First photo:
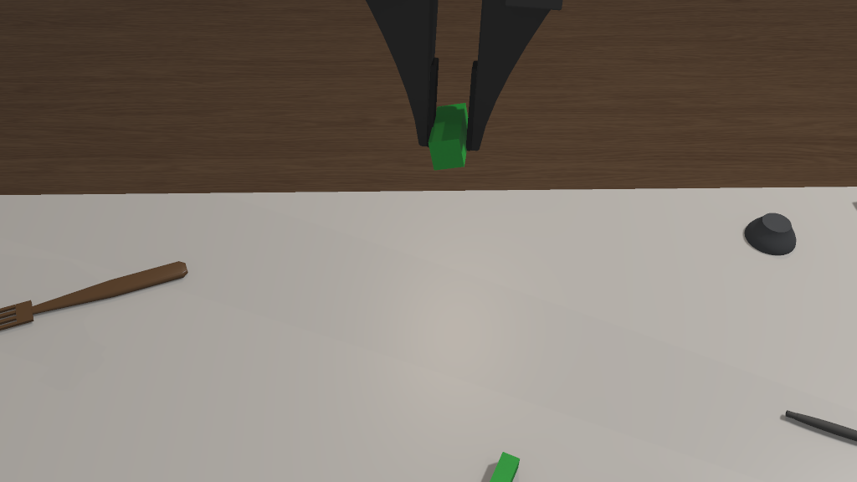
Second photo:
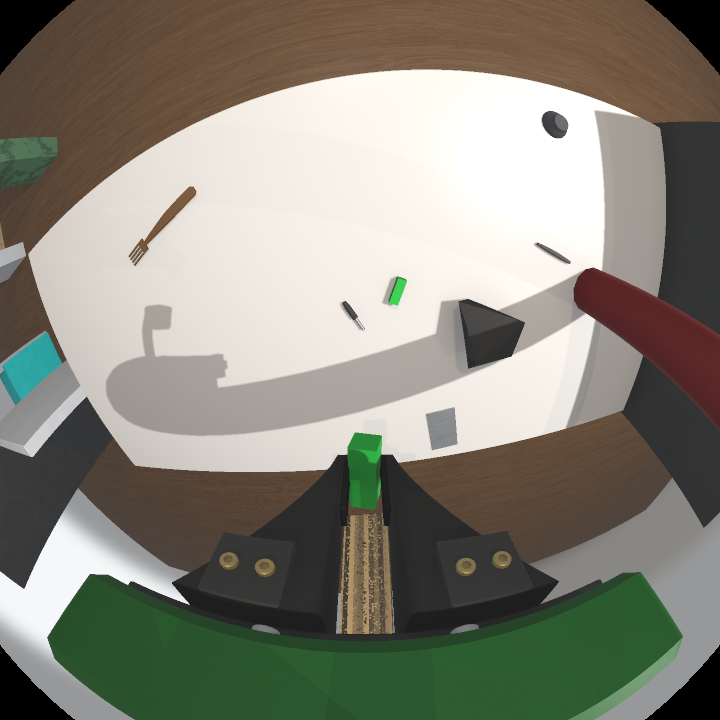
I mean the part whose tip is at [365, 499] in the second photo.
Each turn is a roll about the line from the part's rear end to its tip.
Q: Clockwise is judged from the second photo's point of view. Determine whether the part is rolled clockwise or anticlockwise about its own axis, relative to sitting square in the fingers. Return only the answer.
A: clockwise
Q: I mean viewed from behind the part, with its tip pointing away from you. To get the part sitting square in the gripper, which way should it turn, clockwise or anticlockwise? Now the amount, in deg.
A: 13.3° anticlockwise
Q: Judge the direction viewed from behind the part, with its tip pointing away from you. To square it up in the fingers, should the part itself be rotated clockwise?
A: no
